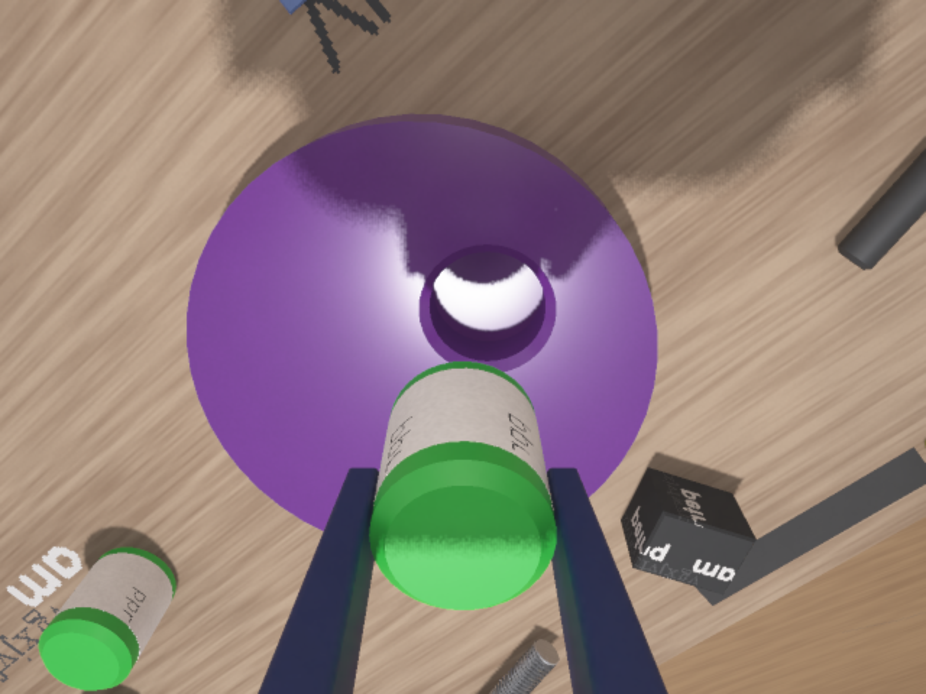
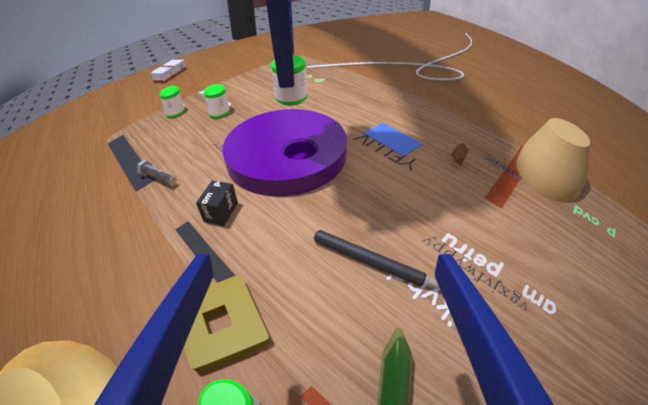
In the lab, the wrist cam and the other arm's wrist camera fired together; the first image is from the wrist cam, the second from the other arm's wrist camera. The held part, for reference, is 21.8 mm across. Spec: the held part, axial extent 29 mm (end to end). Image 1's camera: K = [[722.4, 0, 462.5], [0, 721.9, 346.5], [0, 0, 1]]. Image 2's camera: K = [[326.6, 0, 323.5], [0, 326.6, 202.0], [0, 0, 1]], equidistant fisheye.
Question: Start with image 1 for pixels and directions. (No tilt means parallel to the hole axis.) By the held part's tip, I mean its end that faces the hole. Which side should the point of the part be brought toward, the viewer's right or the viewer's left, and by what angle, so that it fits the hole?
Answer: The viewer's right, 3°

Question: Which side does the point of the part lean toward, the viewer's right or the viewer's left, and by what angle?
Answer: The viewer's left, 3°

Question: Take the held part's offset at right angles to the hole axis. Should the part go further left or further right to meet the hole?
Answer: right

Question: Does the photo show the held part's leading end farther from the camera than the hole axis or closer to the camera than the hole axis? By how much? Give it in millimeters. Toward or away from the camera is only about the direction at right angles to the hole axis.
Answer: 3.2 mm farther
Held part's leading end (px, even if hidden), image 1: [463, 420]
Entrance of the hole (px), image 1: [487, 311]
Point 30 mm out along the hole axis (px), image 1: [484, 376]
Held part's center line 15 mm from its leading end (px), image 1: [463, 477]
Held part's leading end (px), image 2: [291, 99]
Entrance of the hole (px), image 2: [299, 148]
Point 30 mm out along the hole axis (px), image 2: [297, 113]
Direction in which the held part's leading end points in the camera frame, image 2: [0.03, 0.67, 0.74]
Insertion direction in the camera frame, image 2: [0.02, 0.71, 0.71]
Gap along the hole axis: 39.4 mm
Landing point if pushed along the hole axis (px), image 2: [295, 146]
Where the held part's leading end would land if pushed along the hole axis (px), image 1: [471, 325]

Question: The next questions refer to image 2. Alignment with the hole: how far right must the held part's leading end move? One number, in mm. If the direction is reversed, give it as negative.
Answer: 2.9
